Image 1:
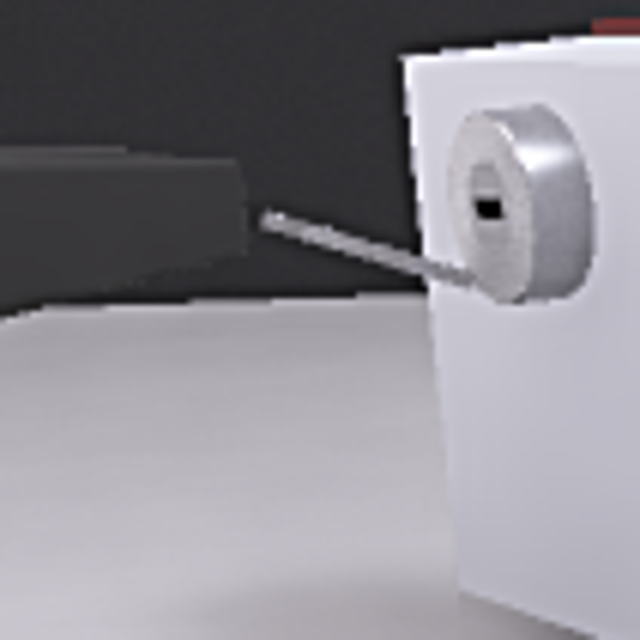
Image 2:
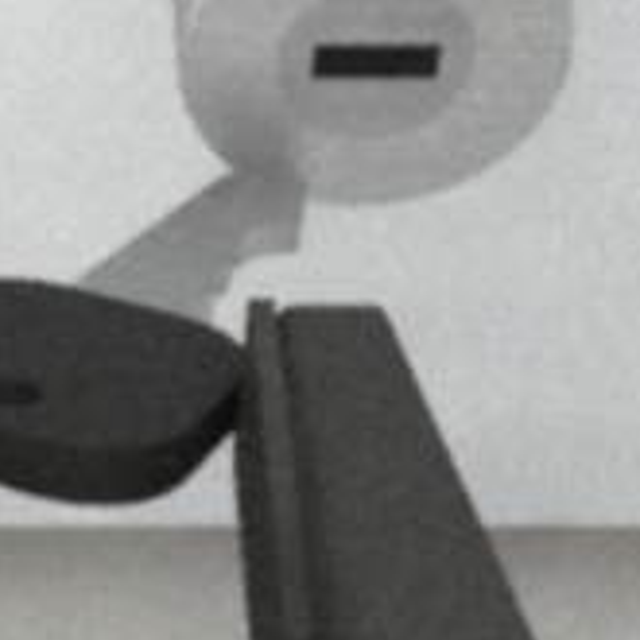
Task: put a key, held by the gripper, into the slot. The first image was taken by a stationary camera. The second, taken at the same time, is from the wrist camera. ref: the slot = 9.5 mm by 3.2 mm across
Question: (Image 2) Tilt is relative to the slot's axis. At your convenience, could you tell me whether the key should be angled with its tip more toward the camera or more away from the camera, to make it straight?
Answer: Toward
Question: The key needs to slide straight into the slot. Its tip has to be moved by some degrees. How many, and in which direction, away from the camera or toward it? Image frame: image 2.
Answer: 29 degrees, toward the camera.
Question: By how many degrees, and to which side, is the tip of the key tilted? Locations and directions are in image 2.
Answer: 20° to the right
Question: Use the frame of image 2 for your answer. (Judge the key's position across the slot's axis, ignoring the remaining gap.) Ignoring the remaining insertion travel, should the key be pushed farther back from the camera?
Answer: No.
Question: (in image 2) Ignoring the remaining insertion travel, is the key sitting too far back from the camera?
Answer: Yes.
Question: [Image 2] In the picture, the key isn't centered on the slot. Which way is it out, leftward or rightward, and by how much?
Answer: Leftward, 8.1 mm
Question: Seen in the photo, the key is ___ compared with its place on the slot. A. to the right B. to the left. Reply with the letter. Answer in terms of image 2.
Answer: B
